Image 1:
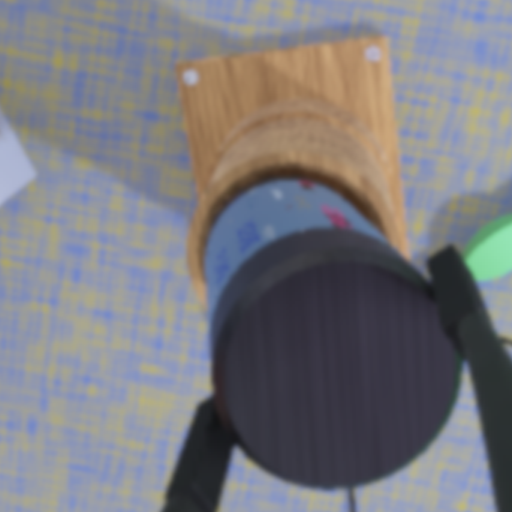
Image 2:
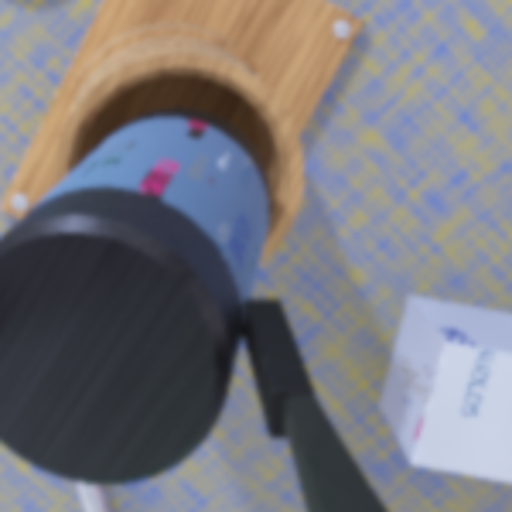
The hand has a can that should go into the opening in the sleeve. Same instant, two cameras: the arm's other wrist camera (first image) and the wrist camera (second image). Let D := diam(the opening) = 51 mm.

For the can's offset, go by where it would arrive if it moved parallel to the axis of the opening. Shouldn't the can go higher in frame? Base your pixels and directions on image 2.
Yes
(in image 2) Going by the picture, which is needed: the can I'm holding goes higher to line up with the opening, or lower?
higher
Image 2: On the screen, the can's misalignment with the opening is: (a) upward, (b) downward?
(b) downward
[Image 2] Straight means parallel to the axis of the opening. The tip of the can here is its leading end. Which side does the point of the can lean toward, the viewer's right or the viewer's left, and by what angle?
The viewer's right, 11°
